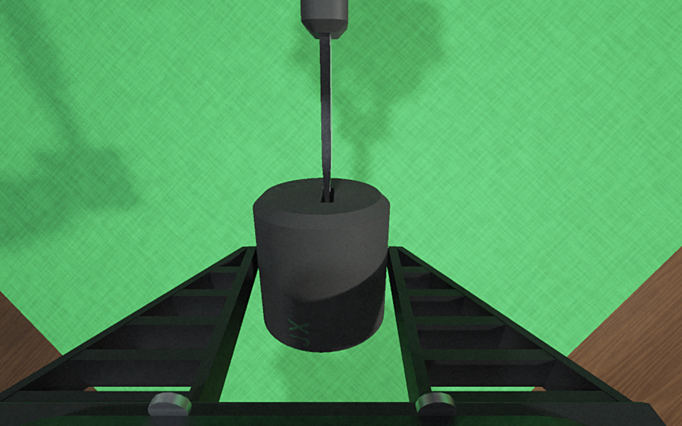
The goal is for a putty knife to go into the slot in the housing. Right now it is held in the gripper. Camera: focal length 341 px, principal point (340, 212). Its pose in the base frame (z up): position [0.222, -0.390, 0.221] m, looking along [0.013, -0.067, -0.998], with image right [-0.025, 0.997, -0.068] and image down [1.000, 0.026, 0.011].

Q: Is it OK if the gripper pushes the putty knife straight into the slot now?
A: Yes. It's lined up and straight, so push it straight in.
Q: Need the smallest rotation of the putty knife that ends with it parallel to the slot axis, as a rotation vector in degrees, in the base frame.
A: [0, 0, 0]
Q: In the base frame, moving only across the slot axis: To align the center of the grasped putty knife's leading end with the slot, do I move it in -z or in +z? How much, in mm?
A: 0.0 mm
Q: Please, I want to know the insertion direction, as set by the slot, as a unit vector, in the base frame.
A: [0.94, 0.00, -0.35]
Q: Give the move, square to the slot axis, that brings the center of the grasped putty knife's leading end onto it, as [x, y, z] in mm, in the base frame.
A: [0.0, 0.0, 0.0]
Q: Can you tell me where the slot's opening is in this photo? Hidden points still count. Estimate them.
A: (327, 194)
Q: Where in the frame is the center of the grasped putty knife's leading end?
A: (327, 190)
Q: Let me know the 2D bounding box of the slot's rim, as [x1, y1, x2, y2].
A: [320, 187, 334, 202]
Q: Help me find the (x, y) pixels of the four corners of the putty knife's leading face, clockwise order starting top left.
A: (326, 184), (330, 184), (329, 197), (324, 197)
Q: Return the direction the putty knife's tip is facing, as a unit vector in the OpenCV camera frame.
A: [0.00, 0.93, 0.36]
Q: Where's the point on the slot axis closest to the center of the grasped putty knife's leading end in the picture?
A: (327, 190)
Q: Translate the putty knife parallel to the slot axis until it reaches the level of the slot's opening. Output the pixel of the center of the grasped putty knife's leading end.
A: (327, 194)
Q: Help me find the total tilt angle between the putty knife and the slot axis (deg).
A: 0 degrees
